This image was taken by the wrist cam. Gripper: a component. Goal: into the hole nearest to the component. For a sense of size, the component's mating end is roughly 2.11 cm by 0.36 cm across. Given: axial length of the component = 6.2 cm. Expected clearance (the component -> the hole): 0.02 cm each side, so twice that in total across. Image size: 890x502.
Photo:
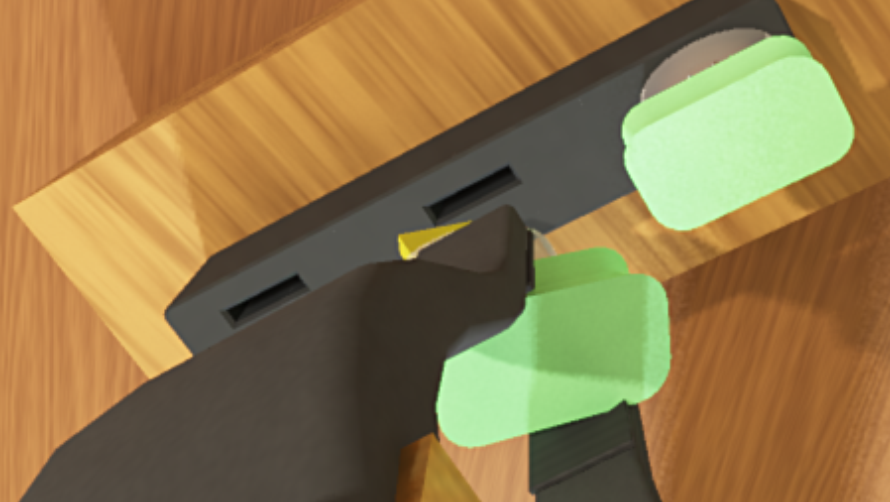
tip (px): (447, 233)
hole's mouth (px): (472, 194)
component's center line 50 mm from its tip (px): (529, 326)
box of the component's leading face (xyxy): [399, 217, 493, 250]
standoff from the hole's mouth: 16 mm
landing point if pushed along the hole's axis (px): (458, 201)
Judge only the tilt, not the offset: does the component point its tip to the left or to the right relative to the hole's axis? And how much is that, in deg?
left, 20°
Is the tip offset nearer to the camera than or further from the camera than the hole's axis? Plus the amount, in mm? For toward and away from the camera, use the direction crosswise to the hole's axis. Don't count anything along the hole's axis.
further, 3 mm
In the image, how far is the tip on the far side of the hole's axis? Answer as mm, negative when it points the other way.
+3
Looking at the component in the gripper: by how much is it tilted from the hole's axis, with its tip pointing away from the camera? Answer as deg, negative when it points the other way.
+17
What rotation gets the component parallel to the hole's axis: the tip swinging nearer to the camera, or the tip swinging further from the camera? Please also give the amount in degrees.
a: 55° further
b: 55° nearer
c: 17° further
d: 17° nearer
d
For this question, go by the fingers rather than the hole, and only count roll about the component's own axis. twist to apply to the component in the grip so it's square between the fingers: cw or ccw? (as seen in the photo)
ccw
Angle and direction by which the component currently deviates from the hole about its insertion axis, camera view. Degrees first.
27° clockwise
